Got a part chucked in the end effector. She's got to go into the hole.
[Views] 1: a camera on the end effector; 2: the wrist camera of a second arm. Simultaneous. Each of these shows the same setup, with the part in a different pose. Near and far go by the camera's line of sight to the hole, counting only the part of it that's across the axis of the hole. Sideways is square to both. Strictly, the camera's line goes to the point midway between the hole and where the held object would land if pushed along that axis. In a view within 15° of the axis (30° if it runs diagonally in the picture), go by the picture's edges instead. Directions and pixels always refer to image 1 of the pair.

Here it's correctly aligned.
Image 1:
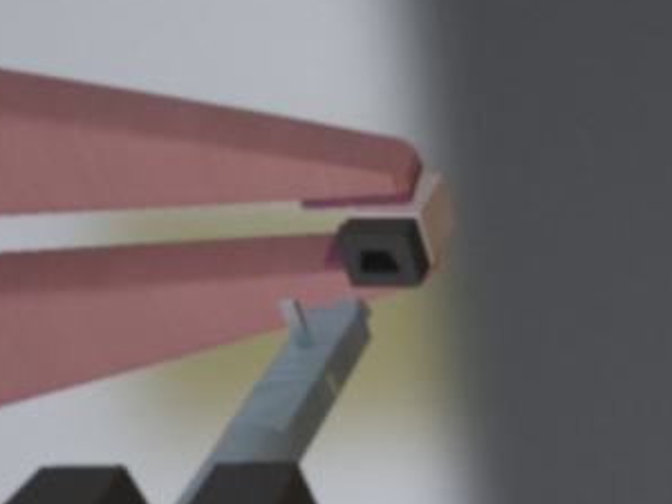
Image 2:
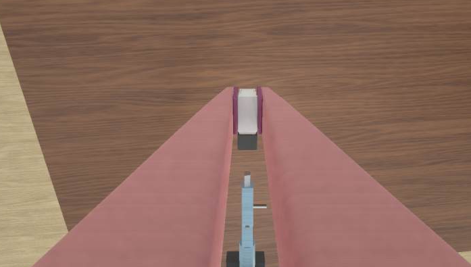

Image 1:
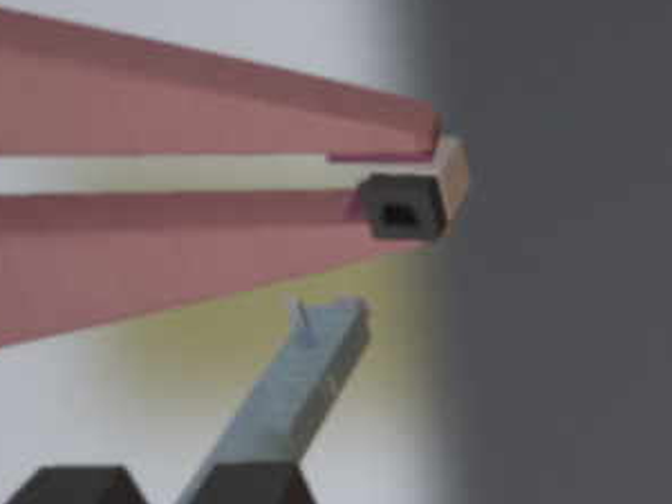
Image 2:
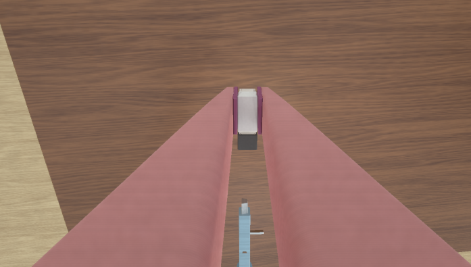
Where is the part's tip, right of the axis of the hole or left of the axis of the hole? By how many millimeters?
1 mm right
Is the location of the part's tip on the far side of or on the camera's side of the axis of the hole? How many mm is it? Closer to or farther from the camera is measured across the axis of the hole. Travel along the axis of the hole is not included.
1 mm to the far side
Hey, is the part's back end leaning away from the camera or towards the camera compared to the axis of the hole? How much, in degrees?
0.0°
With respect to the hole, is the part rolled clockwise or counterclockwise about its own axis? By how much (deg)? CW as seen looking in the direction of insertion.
0.9° clockwise
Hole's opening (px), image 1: [399, 215]
